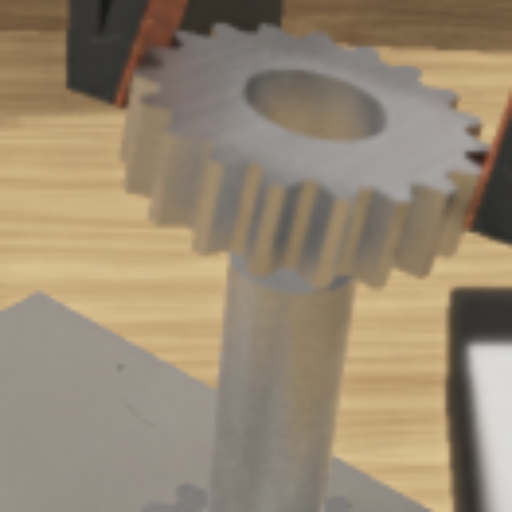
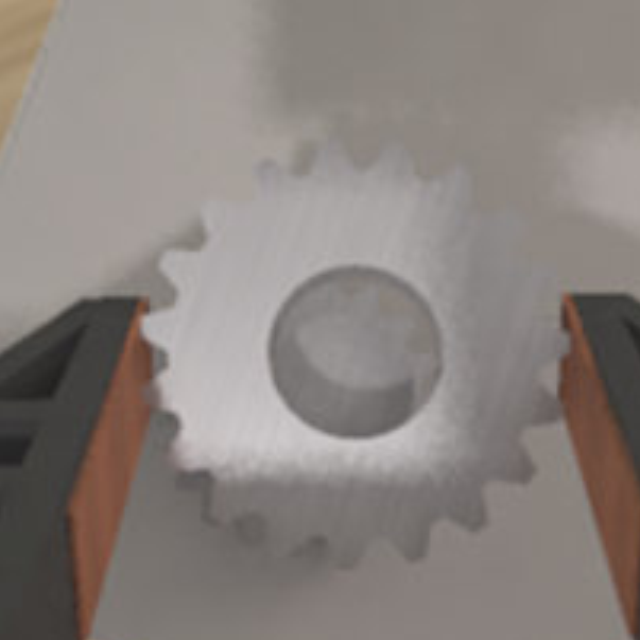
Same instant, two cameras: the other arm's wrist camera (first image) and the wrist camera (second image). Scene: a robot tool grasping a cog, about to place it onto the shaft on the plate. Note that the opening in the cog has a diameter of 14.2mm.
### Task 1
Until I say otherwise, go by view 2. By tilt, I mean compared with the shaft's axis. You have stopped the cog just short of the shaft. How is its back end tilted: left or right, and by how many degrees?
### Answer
Left, 7°

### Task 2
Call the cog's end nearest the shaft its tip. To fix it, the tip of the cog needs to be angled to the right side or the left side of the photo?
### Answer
It needs to be angled to the left side.

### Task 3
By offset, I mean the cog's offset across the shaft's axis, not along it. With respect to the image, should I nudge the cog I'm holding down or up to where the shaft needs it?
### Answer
down

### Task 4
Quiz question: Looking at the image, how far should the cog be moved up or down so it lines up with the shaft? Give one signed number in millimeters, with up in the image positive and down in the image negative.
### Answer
-1.8 mm
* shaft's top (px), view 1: (294, 257)
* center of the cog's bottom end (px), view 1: (295, 186)
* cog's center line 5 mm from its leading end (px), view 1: (306, 143)
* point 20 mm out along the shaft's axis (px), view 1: (315, 82)
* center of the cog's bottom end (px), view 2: (355, 360)
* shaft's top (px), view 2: (340, 387)
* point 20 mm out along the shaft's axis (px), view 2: (367, 372)
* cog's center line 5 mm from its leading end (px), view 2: (355, 355)
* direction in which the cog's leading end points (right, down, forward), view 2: [-0.01, 0.10, 0.99]
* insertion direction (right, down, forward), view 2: [-0.13, 0.11, 0.98]
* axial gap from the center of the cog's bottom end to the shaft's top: 9.3 mm
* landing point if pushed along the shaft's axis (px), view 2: (344, 367)
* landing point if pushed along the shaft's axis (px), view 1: (286, 264)
